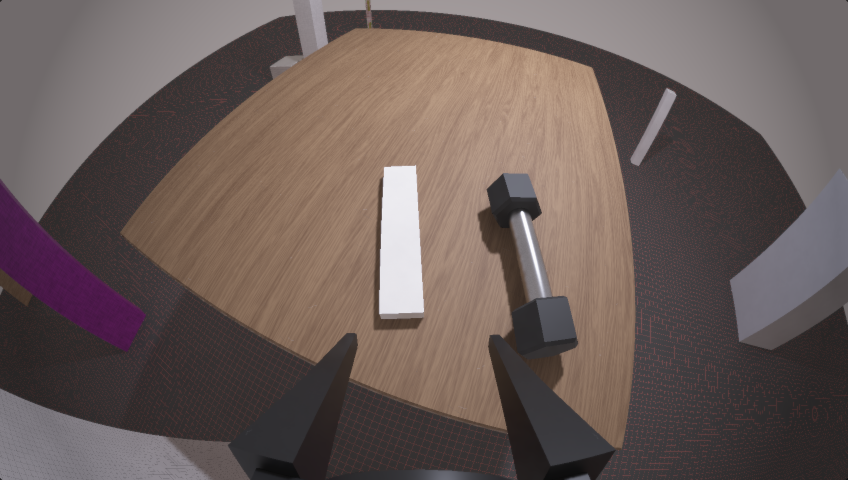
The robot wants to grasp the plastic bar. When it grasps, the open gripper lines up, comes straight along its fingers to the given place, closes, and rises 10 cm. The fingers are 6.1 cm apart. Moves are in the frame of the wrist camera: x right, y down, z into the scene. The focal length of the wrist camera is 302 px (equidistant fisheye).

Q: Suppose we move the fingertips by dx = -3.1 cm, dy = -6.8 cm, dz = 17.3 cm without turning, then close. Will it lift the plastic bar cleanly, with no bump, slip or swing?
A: Yes

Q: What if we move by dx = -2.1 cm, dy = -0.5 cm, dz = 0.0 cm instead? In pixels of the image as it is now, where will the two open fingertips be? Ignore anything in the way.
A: [314, 325] and [444, 330]

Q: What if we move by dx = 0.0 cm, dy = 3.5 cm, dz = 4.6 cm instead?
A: [375, 367] and [471, 368]
